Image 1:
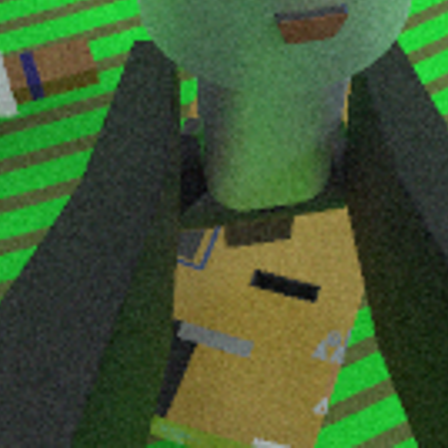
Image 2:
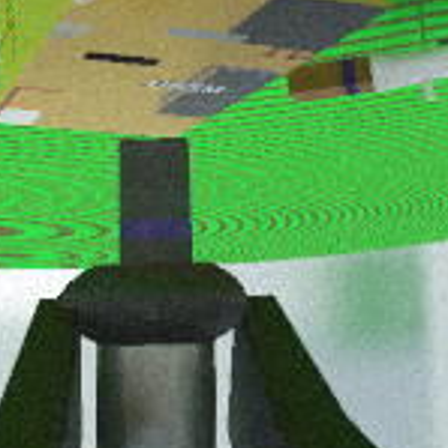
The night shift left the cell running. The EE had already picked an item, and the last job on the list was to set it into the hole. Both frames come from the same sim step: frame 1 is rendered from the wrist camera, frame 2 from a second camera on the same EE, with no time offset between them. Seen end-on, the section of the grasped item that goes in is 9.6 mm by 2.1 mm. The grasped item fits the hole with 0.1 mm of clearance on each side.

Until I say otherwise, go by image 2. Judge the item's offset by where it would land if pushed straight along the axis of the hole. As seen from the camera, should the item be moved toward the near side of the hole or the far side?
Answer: near
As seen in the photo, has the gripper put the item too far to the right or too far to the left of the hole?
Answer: It has put it too far to the right.
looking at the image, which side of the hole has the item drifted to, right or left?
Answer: right
